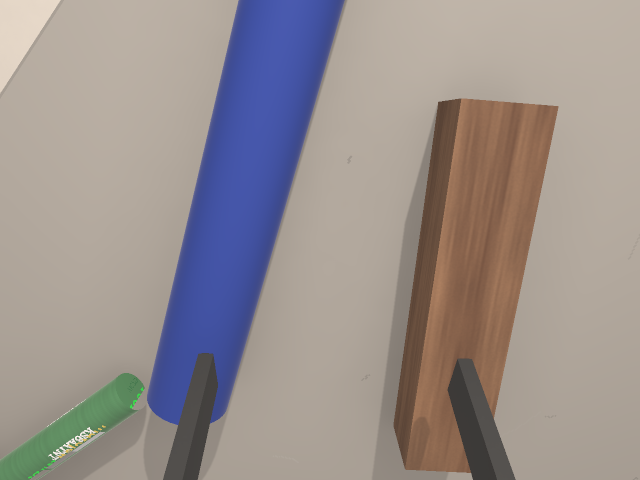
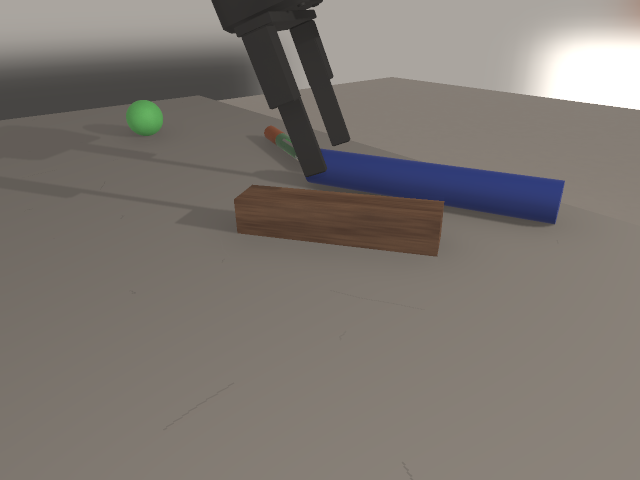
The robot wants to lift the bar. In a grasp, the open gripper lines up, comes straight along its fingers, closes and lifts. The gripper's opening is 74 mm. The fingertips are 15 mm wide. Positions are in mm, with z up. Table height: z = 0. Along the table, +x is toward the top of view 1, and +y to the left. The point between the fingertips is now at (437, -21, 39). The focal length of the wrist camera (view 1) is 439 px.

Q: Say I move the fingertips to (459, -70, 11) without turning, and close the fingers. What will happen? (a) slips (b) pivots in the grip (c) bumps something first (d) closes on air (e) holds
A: e

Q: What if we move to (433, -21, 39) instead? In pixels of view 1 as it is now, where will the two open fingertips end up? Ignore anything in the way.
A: (217, 378) and (450, 383)

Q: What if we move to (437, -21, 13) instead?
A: (231, 328) and (429, 333)

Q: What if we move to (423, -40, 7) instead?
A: (285, 352) and (472, 356)

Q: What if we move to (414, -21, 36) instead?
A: (222, 422) and (443, 426)

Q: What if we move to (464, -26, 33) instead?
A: (232, 276) and (468, 281)

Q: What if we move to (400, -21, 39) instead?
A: (223, 464) and (442, 467)
